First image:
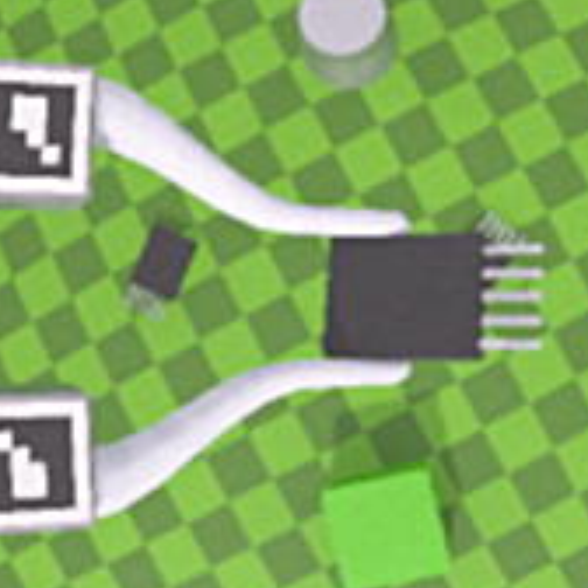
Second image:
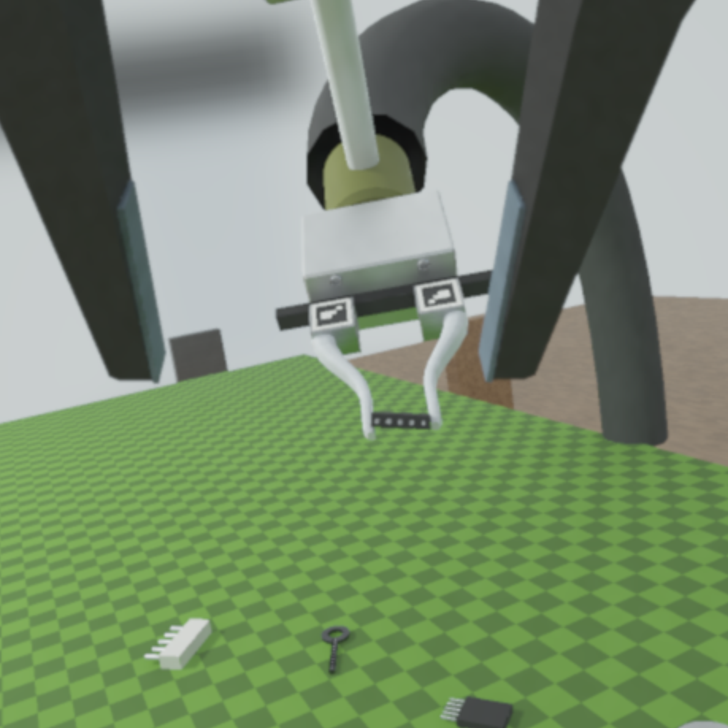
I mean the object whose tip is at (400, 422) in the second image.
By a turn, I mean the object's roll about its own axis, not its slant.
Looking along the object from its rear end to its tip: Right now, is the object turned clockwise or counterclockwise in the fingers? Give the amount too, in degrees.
counterclockwise, 12 degrees
